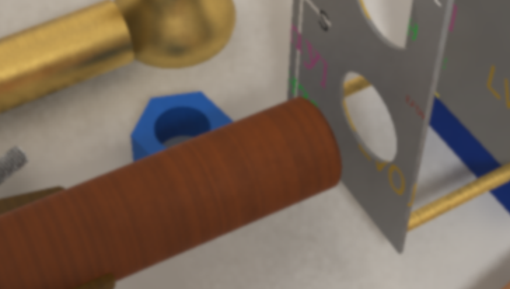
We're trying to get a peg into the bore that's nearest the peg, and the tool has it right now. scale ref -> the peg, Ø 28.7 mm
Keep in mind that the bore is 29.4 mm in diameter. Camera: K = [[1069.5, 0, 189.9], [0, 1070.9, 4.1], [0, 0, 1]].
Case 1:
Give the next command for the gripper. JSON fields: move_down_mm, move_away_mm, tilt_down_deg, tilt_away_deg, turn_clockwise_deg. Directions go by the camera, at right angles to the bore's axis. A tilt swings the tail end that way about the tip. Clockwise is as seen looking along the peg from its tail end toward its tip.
{"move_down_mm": -0.1, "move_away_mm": -0.2, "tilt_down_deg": 2, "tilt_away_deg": -2, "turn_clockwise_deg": 0}
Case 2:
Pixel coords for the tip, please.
[318, 140]
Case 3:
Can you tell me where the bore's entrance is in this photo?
[367, 117]
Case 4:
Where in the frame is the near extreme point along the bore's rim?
[386, 108]
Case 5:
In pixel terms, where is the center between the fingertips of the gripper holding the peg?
[89, 234]
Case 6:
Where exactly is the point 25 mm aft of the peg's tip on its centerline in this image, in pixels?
[244, 171]
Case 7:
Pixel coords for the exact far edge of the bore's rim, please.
[349, 126]
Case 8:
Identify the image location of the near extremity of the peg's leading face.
[333, 133]
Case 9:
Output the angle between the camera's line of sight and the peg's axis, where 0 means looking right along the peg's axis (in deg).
69°
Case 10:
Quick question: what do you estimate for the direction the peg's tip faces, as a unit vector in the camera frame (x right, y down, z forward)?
[0.90, -0.32, 0.29]
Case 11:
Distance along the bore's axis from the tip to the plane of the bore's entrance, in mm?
17.2 mm
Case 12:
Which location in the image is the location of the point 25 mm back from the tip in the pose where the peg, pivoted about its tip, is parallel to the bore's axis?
[246, 173]
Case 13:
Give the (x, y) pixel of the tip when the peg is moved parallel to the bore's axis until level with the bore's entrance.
[366, 117]
